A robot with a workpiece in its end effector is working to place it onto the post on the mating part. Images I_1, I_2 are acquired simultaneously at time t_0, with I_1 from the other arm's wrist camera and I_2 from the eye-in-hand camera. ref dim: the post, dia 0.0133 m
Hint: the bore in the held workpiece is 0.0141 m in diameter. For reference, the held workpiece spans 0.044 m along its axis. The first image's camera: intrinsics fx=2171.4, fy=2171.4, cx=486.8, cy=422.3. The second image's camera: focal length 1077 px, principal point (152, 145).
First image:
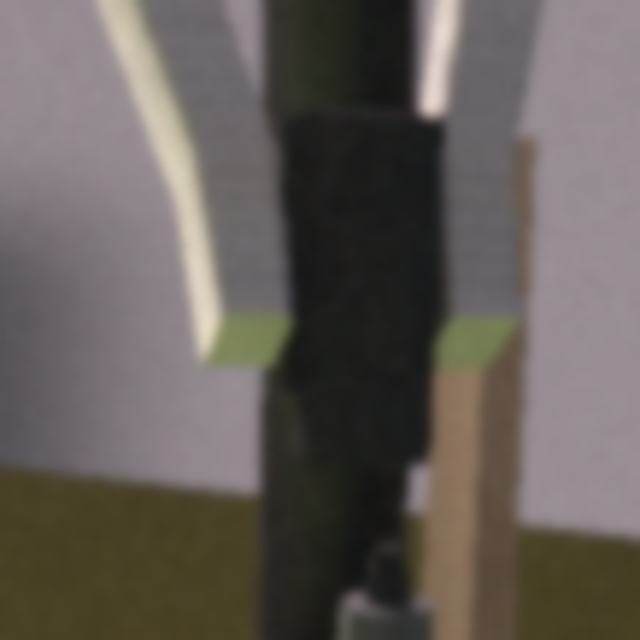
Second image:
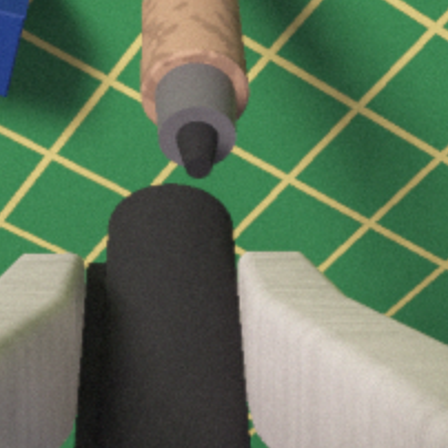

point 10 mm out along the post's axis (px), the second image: (201, 212)
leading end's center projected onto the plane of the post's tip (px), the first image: (360, 550)
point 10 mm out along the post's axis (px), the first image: (393, 471)
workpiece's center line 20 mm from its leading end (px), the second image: (171, 336)

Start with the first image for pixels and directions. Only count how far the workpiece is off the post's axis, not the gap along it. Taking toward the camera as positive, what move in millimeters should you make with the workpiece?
-2 mm

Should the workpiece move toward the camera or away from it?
away

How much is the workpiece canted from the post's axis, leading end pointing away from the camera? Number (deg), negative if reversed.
1
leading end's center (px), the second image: (170, 229)
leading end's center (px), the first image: (363, 457)
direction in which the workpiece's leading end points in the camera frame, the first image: [-0.04, 0.98, 0.18]
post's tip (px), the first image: (390, 547)
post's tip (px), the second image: (198, 168)
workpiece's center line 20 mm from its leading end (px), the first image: (368, 302)
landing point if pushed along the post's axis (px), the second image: (169, 175)

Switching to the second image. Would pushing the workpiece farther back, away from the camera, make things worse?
Yes

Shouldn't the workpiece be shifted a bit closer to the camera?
Yes
